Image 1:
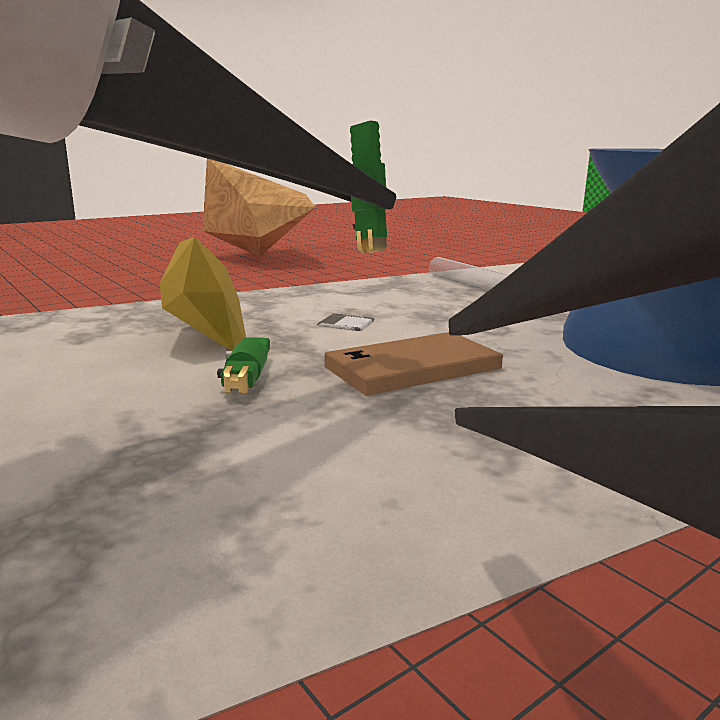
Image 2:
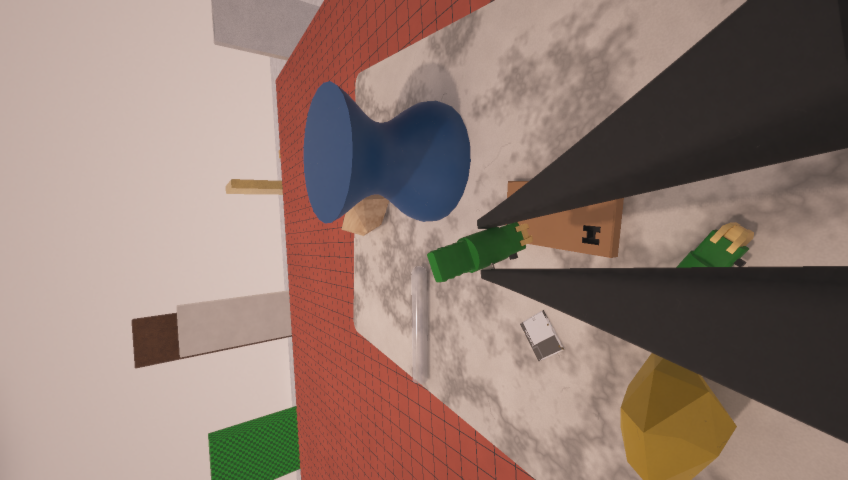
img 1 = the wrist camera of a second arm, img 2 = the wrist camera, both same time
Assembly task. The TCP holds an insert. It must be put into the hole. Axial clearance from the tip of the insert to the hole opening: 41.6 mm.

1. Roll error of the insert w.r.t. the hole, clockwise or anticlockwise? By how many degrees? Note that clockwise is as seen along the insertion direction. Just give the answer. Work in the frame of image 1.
18° anticlockwise
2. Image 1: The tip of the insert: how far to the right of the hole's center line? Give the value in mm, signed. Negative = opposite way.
5
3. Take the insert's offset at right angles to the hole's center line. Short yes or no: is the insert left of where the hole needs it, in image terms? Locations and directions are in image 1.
No
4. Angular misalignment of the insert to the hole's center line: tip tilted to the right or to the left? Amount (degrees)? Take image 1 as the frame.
5° right
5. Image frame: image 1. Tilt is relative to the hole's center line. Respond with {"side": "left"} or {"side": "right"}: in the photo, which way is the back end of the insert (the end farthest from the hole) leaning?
{"side": "left"}
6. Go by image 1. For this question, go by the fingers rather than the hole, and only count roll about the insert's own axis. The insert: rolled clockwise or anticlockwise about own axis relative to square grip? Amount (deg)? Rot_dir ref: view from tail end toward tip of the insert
5° anticlockwise
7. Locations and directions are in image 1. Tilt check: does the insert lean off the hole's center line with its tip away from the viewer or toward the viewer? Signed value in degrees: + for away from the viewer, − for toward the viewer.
-12
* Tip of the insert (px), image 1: [372, 252]
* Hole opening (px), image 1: [357, 354]
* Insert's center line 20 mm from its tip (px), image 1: [369, 198]
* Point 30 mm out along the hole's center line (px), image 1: [358, 281]
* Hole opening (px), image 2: [591, 235]
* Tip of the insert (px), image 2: [525, 233]
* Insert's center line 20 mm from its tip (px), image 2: [490, 246]
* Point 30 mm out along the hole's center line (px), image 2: [552, 238]
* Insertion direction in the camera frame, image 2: [0.82, -0.06, 0.57]
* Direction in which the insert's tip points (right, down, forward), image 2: [0.82, -0.27, 0.51]
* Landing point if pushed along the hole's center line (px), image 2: [581, 229]
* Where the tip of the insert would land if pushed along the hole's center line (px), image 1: [370, 354]
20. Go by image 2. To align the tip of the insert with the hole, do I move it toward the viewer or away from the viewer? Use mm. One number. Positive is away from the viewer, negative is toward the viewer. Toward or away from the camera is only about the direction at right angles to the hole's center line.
-4
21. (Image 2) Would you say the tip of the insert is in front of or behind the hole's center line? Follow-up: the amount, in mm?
4 mm behind
